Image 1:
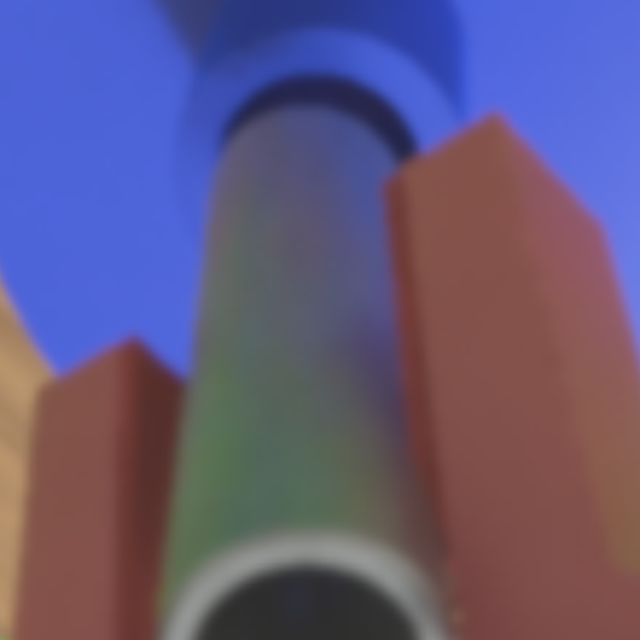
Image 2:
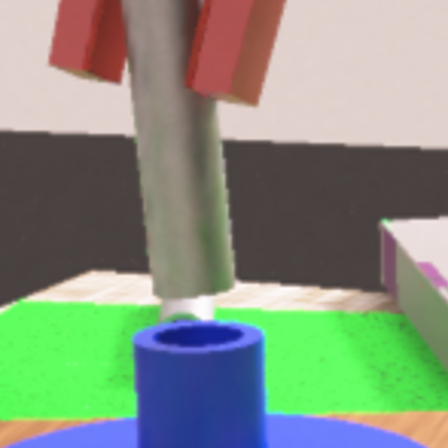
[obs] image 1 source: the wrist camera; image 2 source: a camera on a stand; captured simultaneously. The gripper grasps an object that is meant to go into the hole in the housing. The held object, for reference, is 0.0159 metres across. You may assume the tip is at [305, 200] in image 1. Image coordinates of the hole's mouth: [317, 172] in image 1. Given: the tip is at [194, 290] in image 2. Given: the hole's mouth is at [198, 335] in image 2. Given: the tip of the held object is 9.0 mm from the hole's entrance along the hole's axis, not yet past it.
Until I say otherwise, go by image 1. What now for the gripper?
Tilt the object's tail end 3° left and 3° farther from the camera, pivoting on its tip. Then push it straight in.
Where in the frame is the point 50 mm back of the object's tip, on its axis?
[306, 427]
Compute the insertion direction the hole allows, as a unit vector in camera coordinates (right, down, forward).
[0.11, -0.18, 0.98]
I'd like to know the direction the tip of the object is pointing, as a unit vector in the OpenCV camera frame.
[0.04, -0.13, 0.99]
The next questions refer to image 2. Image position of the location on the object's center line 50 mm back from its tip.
[166, 26]
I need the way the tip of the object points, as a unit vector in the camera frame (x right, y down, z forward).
[0.11, 0.97, 0.23]
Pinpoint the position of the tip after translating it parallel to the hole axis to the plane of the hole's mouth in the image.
[196, 336]
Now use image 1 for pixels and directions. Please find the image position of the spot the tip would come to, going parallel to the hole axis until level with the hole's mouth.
[312, 165]
